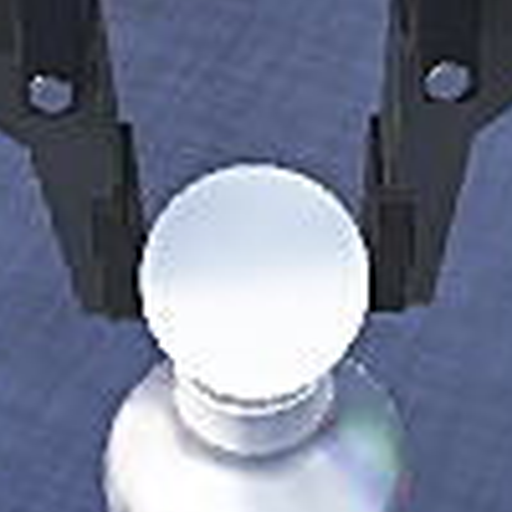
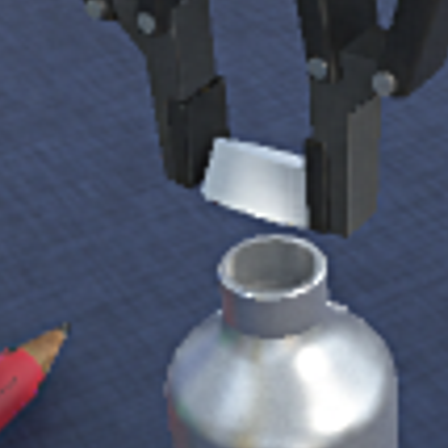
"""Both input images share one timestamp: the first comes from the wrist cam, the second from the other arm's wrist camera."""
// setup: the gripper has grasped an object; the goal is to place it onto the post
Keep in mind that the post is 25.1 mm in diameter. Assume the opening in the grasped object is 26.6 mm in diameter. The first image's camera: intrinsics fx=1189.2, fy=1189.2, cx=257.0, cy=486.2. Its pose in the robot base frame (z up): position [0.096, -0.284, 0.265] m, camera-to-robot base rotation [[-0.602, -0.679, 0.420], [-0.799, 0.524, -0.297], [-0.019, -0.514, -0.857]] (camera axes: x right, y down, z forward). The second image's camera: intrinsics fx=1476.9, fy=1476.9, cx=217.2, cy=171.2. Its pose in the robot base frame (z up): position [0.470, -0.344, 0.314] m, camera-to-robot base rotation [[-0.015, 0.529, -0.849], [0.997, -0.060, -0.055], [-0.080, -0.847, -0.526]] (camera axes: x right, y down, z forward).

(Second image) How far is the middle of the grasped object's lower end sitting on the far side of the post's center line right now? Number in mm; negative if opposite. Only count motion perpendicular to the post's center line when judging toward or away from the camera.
+1.2

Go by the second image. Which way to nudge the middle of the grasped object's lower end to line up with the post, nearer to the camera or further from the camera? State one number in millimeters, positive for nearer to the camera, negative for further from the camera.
+1.2

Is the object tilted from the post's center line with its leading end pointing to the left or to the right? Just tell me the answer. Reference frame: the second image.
left

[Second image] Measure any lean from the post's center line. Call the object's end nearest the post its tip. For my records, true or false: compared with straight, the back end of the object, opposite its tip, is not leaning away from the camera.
False

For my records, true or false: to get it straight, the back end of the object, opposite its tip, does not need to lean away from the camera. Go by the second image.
True
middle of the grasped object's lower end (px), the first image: [256, 293]
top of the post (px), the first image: [253, 346]
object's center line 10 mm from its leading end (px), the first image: [254, 282]
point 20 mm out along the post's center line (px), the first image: [250, 261]
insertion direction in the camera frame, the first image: [0.02, 0.51, 0.86]
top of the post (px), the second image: [272, 264]
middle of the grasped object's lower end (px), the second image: [267, 211]
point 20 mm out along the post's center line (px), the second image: [266, 192]
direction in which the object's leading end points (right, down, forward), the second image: [-0.26, 0.96, 0.10]
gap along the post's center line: 14.1 mm
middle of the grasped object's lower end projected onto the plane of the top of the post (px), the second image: [271, 261]
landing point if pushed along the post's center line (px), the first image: [257, 351]

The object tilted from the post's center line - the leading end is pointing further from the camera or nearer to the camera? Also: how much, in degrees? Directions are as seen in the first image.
32° further

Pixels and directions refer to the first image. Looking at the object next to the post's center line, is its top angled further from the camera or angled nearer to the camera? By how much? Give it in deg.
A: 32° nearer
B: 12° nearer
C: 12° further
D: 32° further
A
